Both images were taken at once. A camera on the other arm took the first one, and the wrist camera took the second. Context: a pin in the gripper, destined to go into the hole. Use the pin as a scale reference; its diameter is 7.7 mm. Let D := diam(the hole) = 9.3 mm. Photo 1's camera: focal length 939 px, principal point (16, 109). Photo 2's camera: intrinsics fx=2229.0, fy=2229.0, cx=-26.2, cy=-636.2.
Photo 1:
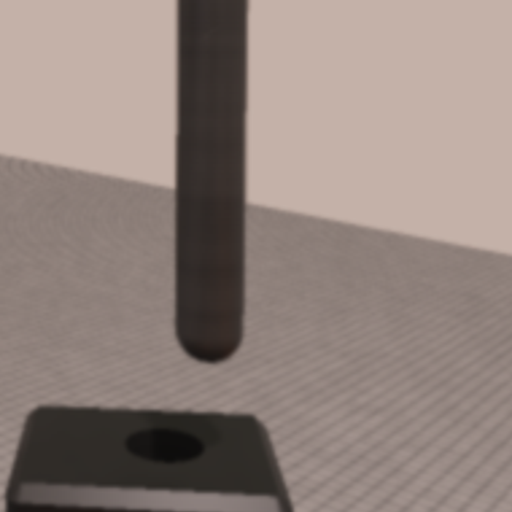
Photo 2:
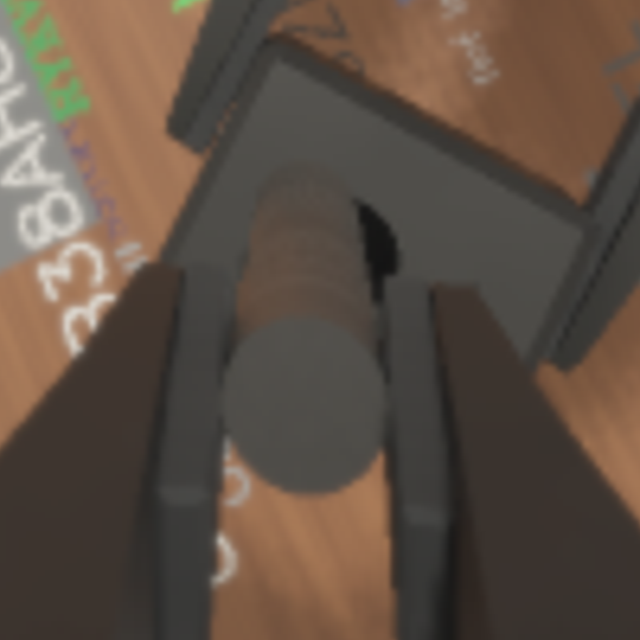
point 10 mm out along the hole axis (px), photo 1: (165, 362)

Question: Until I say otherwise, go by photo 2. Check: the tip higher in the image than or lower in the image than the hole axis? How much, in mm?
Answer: 5 mm higher

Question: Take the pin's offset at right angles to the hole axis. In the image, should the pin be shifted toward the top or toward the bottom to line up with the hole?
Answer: Toward the bottom
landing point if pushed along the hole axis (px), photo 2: (306, 189)
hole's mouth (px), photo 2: (341, 256)
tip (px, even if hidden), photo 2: (306, 206)
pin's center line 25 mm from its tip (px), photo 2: (306, 253)

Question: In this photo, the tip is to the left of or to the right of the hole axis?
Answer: left

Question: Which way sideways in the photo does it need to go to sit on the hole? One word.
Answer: right
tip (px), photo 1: (208, 361)
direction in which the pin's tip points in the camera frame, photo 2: [0.14, 0.24, 0.96]
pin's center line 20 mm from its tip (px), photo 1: (210, 185)
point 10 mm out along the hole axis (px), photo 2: (343, 275)
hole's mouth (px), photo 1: (164, 445)
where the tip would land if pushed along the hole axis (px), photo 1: (207, 459)
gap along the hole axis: 11 mm
